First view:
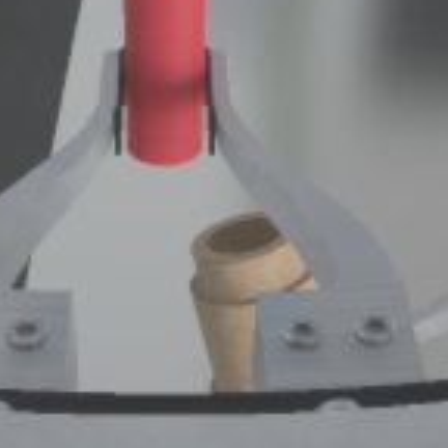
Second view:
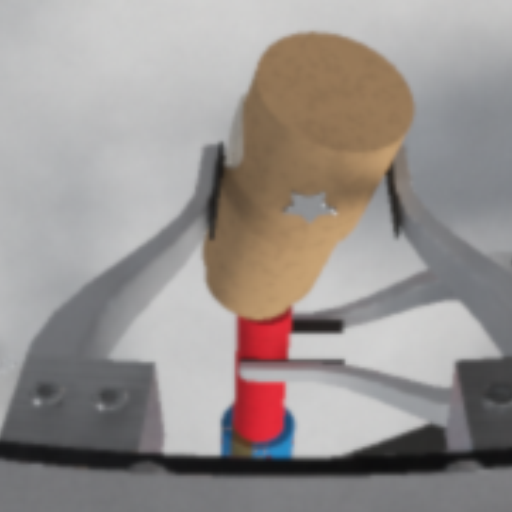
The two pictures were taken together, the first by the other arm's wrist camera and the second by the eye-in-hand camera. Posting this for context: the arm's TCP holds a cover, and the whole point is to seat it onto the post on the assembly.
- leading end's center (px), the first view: (244, 235)
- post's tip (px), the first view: (164, 145)
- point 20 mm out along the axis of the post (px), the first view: (164, 234)
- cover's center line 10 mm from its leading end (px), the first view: (255, 279)
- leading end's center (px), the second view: (251, 278)
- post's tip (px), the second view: (264, 306)
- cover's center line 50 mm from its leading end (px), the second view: (316, 134)
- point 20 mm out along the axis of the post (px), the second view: (268, 246)
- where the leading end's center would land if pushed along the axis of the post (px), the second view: (248, 349)
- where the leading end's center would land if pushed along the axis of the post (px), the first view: (249, 134)
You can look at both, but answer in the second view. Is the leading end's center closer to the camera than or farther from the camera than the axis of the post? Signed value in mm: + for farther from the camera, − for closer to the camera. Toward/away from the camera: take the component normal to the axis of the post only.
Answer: -15.0
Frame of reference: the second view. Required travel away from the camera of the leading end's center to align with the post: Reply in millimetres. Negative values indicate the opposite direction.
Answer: 15.0
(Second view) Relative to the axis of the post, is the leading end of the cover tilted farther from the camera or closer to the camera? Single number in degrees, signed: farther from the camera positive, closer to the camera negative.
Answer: 14.0
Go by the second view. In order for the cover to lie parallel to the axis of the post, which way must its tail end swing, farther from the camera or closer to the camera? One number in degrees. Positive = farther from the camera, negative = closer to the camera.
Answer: 14.0
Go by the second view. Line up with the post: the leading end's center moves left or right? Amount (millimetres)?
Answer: right, 3.4 mm
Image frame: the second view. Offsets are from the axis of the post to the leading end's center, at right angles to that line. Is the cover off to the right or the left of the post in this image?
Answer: The left
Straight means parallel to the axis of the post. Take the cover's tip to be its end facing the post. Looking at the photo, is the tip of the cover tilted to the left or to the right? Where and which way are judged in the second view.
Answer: To the left.
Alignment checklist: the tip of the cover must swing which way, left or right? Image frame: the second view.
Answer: right
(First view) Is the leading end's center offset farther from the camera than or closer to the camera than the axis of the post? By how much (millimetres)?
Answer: farther, 4.0 mm
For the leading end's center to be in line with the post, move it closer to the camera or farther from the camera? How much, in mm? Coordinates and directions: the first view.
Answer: closer, 4.0 mm
